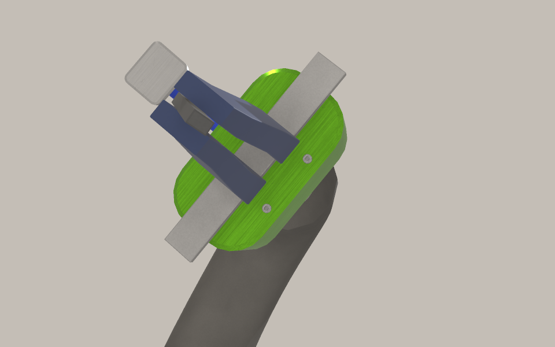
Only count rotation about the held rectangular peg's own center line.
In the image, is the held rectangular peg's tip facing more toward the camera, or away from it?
toward
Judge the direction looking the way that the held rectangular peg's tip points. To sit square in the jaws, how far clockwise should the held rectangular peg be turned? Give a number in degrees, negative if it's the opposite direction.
-4
